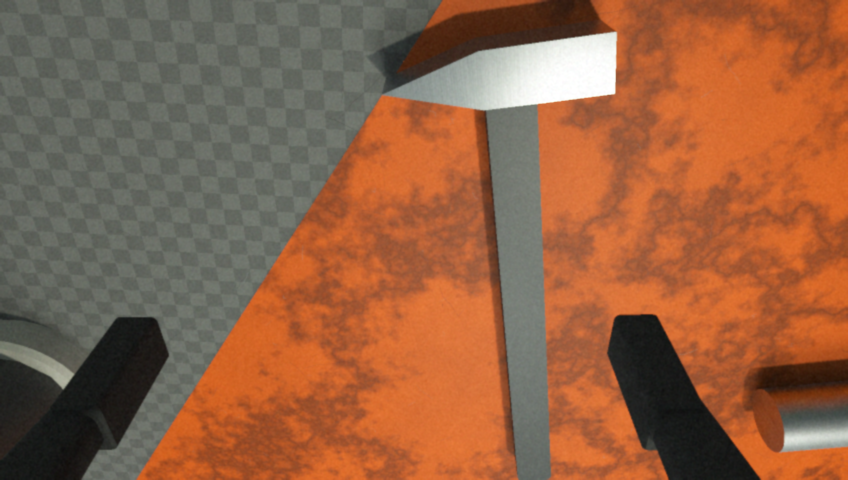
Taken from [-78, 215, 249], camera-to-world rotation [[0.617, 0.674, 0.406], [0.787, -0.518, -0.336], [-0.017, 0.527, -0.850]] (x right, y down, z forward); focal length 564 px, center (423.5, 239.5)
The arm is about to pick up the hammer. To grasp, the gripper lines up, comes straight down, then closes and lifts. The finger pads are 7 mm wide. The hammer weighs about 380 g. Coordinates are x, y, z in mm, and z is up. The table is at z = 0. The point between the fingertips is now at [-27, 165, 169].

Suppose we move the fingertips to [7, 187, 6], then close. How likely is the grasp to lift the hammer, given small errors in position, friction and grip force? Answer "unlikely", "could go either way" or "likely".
likely

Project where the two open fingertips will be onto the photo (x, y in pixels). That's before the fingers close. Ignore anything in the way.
[406, 114] and [594, 111]
